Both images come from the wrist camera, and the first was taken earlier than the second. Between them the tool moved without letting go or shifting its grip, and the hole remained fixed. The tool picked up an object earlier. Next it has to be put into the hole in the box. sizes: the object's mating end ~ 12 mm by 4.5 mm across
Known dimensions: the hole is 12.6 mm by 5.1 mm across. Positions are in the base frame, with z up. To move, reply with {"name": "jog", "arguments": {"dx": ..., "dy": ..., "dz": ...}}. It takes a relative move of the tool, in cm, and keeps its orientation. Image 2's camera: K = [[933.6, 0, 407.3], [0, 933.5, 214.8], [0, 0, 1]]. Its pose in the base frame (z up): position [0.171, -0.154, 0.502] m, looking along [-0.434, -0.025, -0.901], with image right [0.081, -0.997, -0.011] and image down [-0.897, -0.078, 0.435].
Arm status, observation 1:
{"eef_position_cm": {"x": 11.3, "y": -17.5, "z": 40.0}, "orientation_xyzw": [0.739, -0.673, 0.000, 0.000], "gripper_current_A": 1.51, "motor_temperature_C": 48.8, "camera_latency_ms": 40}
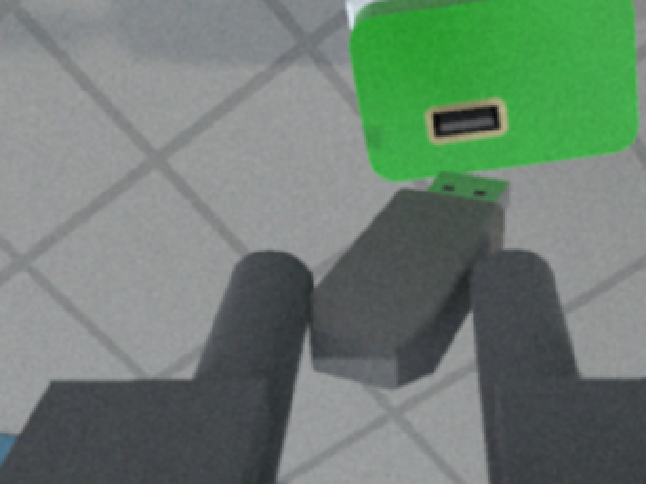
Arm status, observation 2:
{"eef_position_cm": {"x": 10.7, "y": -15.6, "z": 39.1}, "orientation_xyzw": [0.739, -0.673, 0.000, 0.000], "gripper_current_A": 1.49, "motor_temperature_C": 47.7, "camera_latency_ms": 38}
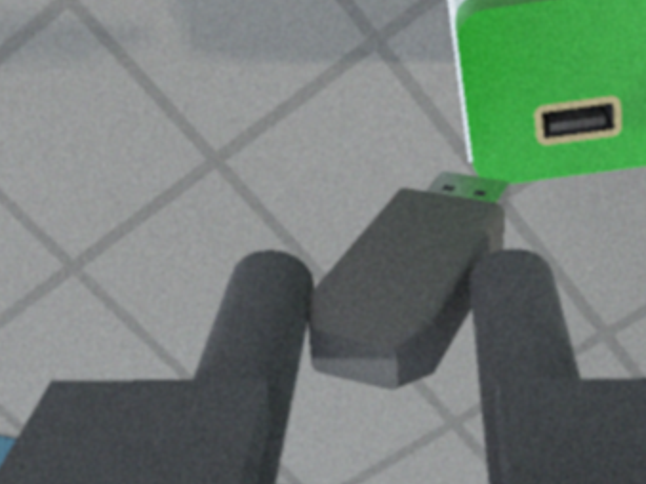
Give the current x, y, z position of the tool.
{"x": 10.7, "y": -15.6, "z": 39.1}
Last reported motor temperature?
47.7 C
